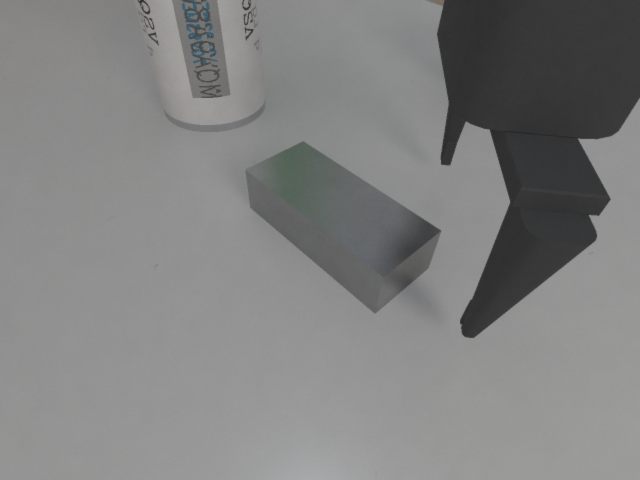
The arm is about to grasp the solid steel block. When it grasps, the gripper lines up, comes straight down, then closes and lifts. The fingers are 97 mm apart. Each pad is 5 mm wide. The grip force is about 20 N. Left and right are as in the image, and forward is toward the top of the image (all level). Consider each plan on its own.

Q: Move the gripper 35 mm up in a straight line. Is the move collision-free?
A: Yes

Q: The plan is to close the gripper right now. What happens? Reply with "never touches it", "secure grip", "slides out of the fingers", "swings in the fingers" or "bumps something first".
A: never touches it

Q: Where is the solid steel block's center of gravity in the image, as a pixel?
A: (335, 218)

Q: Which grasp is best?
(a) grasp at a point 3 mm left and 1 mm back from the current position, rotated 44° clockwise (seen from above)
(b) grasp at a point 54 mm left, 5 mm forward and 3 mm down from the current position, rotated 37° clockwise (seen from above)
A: (b)

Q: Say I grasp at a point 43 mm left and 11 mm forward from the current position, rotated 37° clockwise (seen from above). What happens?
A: It's held firmly, and lifts cleanly.

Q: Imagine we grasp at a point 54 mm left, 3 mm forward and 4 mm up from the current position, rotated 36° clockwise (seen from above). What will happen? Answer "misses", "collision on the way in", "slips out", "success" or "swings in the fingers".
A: success

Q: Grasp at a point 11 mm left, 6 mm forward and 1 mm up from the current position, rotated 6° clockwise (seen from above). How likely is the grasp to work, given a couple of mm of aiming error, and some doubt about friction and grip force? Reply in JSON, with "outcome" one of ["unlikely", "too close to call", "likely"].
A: {"outcome": "unlikely"}

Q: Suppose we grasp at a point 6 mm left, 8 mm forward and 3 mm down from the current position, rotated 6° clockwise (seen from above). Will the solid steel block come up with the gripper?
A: No

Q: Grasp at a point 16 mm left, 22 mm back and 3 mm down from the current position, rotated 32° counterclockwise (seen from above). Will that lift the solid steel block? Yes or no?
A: No

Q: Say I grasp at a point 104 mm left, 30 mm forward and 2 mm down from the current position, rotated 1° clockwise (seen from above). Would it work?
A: No

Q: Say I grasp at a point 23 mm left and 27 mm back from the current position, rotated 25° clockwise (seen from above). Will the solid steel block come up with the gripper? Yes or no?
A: No
